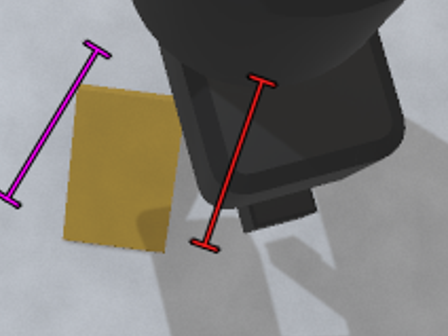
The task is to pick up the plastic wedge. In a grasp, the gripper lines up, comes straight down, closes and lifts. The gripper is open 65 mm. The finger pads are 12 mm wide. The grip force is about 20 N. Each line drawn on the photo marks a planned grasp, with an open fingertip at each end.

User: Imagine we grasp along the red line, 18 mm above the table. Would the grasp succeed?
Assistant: No
